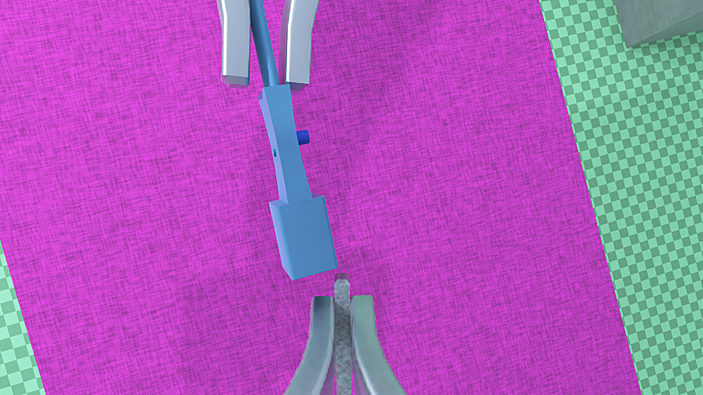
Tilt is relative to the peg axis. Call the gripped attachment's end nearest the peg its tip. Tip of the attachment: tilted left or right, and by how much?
Right by 10°
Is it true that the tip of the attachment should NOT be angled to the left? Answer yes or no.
no
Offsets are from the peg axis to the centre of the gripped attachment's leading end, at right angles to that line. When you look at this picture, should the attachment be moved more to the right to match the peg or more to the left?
right
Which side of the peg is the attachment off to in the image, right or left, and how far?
Left, 10.8 mm
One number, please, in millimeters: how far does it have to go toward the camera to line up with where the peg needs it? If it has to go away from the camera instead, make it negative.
+1.9 mm
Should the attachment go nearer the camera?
Yes
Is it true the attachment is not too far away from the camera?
No
